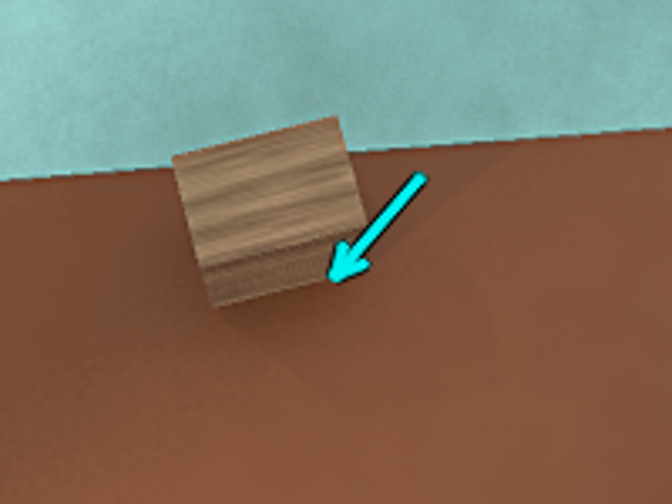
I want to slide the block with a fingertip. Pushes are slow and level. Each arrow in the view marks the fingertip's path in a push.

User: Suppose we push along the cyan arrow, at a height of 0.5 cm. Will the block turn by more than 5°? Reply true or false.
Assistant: true
